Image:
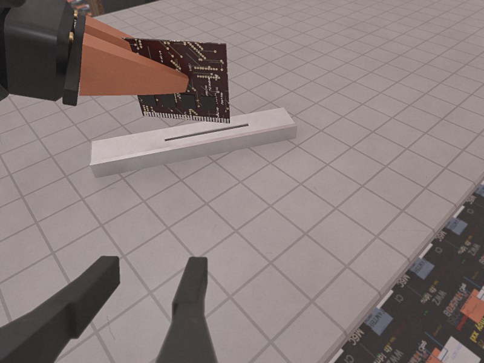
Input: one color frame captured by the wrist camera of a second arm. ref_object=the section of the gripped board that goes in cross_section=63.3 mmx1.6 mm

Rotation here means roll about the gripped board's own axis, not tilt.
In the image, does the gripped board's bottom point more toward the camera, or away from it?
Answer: Away
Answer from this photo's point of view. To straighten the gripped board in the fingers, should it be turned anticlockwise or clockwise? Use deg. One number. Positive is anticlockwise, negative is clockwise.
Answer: 26
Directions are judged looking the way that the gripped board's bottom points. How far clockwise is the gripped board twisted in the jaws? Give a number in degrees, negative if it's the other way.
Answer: 26
